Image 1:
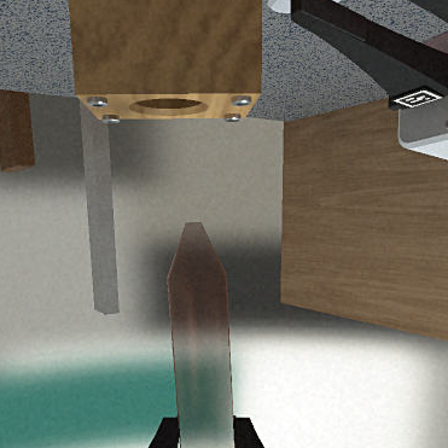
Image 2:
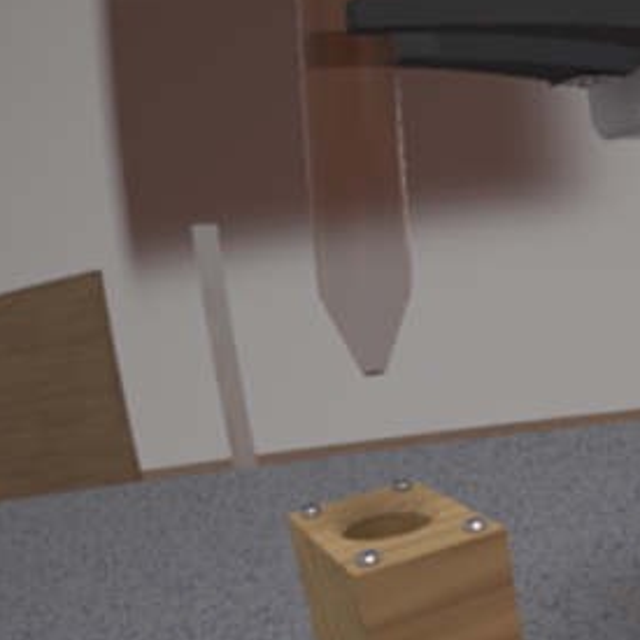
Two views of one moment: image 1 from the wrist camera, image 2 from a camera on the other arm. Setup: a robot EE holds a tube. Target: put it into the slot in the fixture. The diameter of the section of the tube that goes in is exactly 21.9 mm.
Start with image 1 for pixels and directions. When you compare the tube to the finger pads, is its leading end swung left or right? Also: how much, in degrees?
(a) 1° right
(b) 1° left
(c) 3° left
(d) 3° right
c

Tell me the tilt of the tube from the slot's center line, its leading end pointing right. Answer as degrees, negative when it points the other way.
-2

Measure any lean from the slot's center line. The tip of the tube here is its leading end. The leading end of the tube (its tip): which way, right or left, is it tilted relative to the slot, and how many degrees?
Left, 2°

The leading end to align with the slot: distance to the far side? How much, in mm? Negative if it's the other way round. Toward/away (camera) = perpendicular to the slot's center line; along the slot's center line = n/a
0.7

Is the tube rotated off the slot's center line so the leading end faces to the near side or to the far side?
Far side

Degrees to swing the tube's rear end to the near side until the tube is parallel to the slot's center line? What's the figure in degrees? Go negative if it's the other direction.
-2
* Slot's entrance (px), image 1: (168, 107)
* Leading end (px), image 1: (193, 222)
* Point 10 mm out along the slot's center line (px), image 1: (169, 138)
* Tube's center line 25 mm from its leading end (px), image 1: (197, 291)
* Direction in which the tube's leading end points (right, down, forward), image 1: [-0.06, -0.98, -0.19]
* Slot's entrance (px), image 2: (385, 520)
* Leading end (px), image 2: (374, 373)
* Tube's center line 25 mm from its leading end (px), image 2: (363, 267)
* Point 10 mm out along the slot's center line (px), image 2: (379, 483)
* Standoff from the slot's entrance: 38.6 mm
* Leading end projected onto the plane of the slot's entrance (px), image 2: (399, 527)
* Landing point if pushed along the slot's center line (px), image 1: (190, 107)

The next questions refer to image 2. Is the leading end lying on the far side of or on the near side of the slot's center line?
Near side

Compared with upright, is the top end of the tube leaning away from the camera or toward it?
toward
